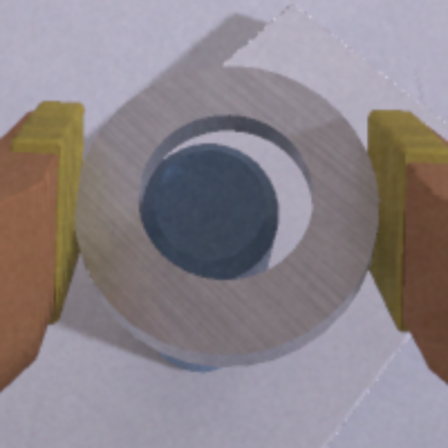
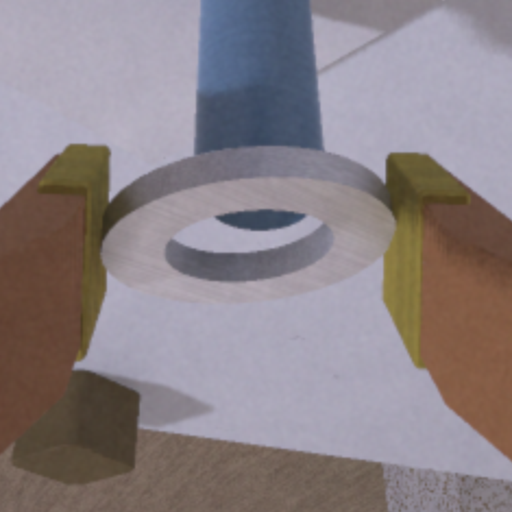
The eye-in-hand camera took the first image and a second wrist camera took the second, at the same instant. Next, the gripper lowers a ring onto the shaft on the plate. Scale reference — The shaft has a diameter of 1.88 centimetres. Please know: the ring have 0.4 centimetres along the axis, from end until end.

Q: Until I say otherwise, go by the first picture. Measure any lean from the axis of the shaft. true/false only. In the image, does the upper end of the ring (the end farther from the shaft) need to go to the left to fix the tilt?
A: false

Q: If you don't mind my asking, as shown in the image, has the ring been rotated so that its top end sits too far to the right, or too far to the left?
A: Its top end sits 6° too far to the left.

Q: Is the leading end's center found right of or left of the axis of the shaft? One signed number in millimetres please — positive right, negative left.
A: +2.2

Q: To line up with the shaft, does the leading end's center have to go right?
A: No

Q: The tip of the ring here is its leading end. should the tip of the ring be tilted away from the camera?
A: yes

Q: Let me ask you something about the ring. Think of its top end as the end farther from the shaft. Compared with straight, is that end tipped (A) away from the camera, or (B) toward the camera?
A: A

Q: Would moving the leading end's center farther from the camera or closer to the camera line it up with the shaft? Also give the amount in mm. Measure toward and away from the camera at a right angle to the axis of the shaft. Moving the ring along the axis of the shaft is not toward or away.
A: Farther, 1.7 mm

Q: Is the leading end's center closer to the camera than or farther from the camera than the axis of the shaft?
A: Closer
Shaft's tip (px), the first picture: (210, 202)
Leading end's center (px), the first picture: (226, 206)
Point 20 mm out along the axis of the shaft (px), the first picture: (216, 132)
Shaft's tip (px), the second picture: (260, 203)
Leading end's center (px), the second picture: (246, 218)
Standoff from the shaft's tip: 3.4 mm
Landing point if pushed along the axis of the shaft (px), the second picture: (246, 195)
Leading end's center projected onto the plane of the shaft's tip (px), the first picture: (225, 217)
